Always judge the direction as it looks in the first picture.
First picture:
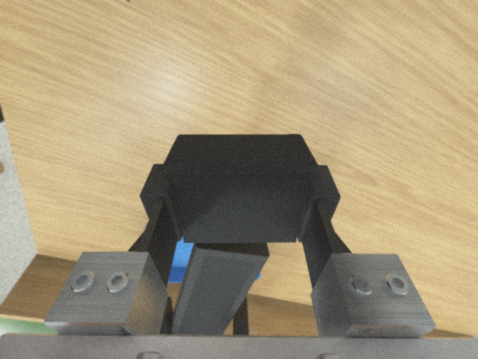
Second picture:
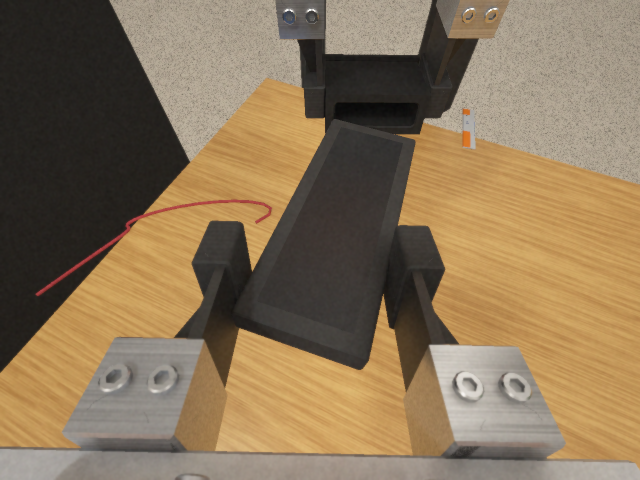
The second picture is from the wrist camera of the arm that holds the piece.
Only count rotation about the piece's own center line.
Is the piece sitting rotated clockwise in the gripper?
no

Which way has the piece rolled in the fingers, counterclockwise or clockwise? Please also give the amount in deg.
counterclockwise, 4°
